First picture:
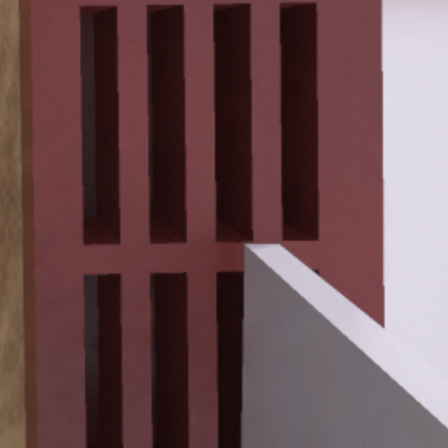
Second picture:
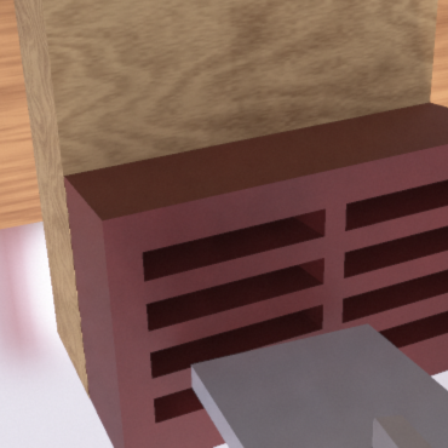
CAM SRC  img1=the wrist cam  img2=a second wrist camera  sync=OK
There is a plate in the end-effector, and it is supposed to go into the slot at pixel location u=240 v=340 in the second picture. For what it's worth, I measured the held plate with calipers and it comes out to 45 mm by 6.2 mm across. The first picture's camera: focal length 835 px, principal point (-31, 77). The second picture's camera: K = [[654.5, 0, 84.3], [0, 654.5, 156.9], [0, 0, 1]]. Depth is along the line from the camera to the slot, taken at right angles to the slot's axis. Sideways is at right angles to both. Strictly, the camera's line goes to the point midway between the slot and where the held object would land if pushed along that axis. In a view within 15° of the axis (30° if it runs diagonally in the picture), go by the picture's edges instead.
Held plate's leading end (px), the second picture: (281, 354)
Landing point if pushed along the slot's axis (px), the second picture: (268, 341)
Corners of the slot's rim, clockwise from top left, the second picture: (149, 352), (323, 304), (322, 329), (151, 379)
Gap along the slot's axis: 0.0057 m
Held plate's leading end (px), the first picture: (259, 361)
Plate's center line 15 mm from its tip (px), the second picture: (316, 393)
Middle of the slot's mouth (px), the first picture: (236, 389)
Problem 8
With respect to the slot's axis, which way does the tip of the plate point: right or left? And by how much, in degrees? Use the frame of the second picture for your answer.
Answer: 3 degrees right
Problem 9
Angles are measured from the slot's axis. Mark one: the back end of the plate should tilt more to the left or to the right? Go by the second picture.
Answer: right
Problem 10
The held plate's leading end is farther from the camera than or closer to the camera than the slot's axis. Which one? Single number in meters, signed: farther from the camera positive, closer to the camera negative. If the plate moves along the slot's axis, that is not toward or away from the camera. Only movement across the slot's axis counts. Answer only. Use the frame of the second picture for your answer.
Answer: +0.0064
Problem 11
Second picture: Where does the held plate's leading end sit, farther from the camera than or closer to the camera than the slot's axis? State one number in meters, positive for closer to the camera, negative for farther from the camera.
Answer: -0.0064
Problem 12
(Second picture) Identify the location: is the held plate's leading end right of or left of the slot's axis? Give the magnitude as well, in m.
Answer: 0.0047 m right
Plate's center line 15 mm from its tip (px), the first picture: (289, 399)
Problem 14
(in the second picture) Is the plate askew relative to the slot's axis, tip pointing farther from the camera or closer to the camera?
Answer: Farther
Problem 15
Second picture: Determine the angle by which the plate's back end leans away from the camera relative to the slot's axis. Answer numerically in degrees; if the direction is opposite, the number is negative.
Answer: -4
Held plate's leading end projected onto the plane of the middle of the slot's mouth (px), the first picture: (248, 350)
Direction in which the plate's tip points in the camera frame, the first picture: [0.00, -0.10, 1.00]
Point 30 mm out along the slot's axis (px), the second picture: (317, 422)
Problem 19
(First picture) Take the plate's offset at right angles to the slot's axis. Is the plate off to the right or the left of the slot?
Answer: It's off to the right.
